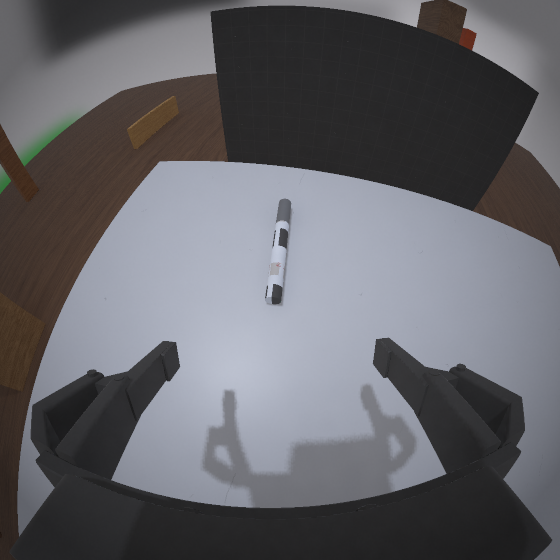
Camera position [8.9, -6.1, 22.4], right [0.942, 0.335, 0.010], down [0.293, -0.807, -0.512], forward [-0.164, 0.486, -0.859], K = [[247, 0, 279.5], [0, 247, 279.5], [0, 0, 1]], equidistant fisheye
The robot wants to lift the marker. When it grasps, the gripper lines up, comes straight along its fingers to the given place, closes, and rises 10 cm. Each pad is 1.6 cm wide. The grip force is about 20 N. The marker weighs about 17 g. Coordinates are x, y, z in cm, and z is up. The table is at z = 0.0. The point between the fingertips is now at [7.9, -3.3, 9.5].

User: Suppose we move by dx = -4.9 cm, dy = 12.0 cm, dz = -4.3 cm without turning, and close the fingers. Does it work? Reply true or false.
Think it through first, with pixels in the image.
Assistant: Open fingertips: [215, 229] and [328, 228]
Their height above the table: 5.2 cm
Way in: clear.
Between the pads: nothing. They close 4.1 cm short of it.
Answer: false
